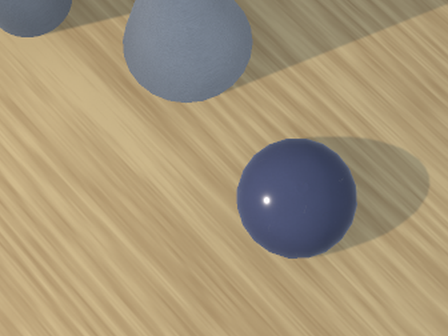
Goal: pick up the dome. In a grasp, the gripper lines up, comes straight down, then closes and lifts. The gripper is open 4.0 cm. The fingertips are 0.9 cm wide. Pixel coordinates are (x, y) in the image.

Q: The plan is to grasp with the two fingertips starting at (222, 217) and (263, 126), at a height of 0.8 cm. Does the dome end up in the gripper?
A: No
